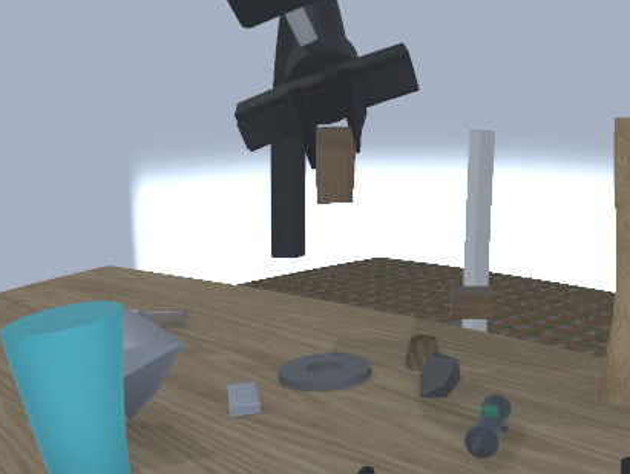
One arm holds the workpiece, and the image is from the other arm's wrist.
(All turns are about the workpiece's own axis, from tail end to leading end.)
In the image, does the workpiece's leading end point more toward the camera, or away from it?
Toward

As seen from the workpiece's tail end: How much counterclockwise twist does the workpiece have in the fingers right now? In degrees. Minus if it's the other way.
21
